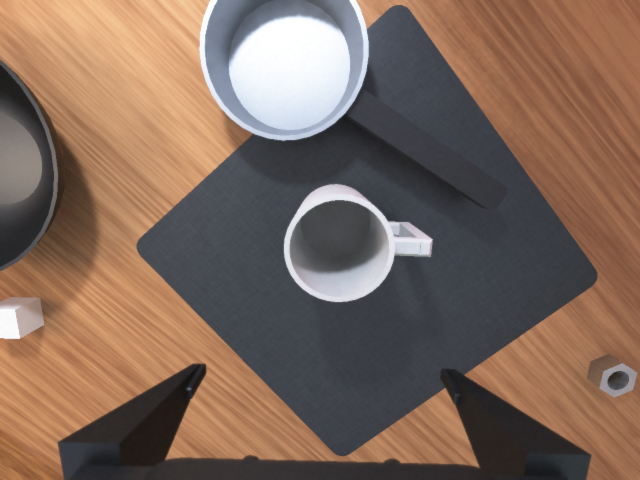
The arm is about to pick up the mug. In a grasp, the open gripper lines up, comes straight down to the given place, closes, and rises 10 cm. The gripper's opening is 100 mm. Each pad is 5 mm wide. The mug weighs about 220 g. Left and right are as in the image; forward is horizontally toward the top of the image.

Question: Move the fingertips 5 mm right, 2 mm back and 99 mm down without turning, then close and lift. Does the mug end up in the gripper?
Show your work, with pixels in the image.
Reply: Open fingertips: (261, 290) and (402, 292)
Their height above the table: 86 mm
Way in: clear.
The fingers overlap it by 18 mm from their tips.
They meet a corner or a slope.
That's too steep for friction to hold.
Answer: No.
